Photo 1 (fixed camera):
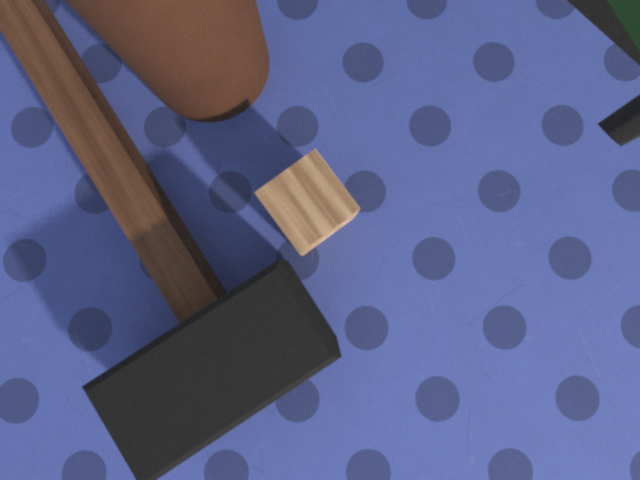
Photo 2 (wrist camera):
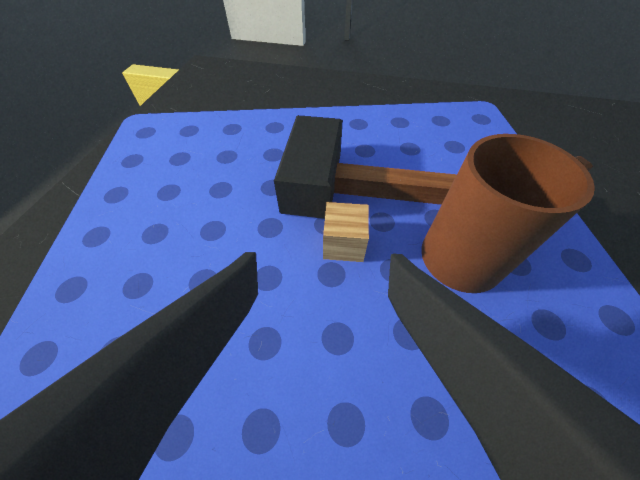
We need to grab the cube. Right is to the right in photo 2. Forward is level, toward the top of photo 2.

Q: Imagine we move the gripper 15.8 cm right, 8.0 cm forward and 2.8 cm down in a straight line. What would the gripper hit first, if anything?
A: The mug
